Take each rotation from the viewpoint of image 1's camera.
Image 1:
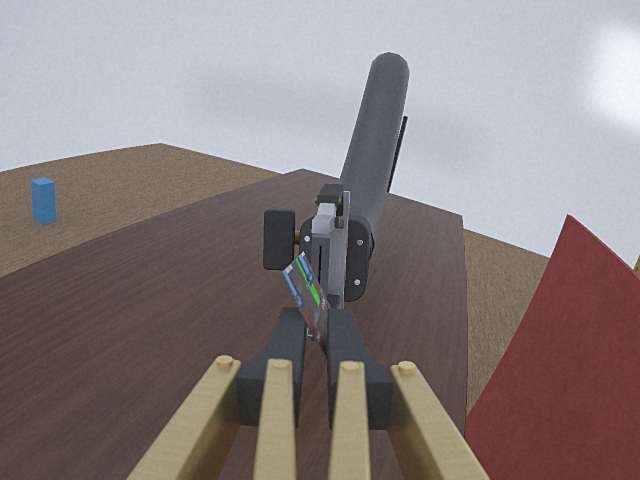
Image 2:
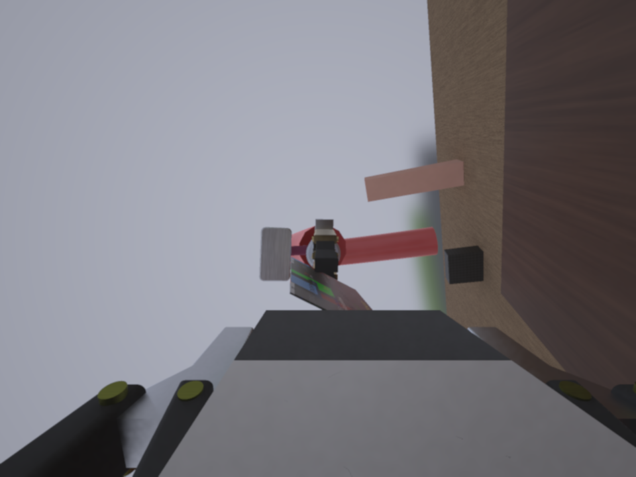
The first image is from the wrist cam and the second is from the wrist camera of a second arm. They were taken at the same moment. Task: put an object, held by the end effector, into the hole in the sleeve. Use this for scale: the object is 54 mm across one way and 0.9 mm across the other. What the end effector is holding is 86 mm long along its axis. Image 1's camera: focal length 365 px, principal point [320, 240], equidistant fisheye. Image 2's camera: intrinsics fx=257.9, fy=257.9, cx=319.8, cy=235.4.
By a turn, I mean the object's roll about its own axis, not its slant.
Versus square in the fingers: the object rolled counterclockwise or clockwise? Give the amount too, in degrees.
counterclockwise, 27.5°
